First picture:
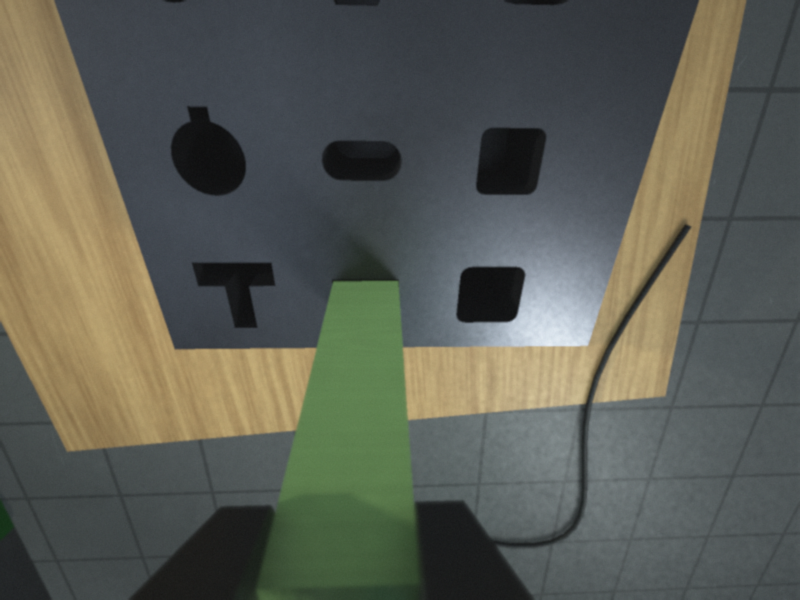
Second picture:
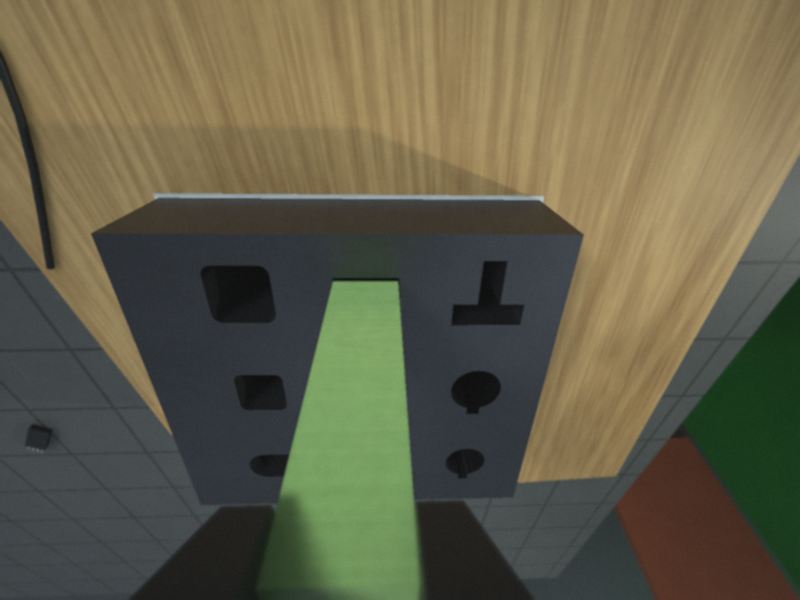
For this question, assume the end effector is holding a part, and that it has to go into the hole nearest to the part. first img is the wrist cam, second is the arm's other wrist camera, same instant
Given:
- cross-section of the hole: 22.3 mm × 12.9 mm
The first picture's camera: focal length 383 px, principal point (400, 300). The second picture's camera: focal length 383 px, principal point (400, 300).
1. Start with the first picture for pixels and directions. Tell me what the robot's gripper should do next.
It's lined up and straight, so guide it straight in.
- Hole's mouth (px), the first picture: (366, 296)
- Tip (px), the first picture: (366, 297)
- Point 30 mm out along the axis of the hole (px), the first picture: (361, 350)
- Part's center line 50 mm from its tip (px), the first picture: (357, 406)
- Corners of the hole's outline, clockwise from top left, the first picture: (331, 279), (399, 279), (398, 312), (334, 312)
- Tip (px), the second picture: (366, 297)
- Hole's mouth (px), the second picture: (366, 295)
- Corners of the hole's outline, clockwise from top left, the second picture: (332, 278), (399, 277), (399, 311), (335, 311)
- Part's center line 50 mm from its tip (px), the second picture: (357, 406)
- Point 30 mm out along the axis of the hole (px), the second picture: (362, 348)
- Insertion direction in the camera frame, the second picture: [-0.04, -0.50, 0.87]
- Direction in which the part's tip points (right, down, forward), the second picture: [-0.04, -0.50, 0.87]
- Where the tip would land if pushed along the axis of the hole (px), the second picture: (366, 295)
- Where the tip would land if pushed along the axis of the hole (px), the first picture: (366, 295)
